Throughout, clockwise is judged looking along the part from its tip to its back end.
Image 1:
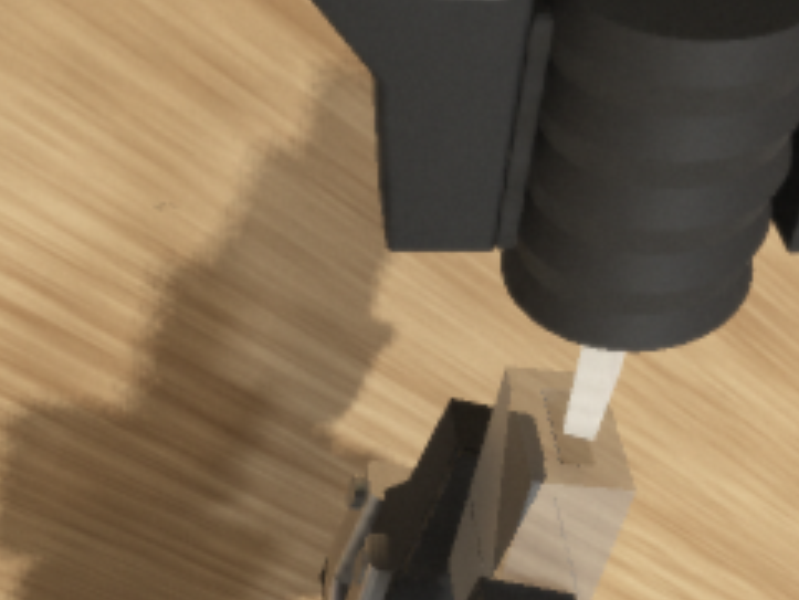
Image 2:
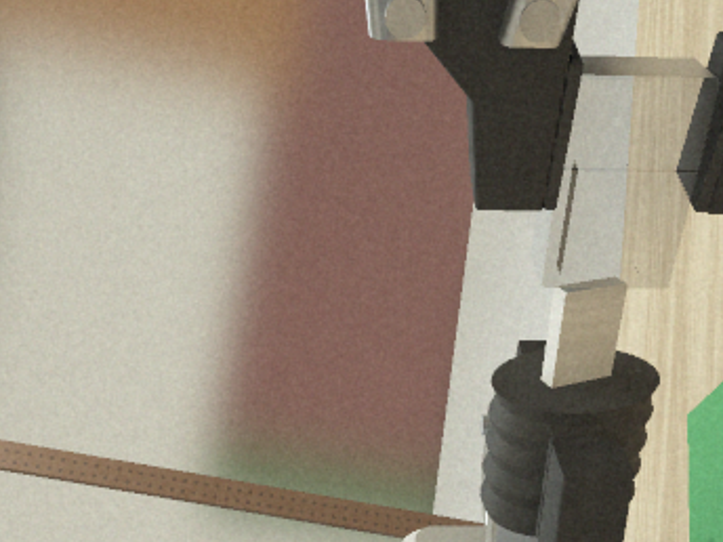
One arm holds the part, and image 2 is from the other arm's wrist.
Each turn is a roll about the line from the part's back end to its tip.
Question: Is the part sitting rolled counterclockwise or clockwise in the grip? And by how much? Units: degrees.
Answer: counterclockwise, 23°

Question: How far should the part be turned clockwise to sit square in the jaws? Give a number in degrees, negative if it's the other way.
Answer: 23
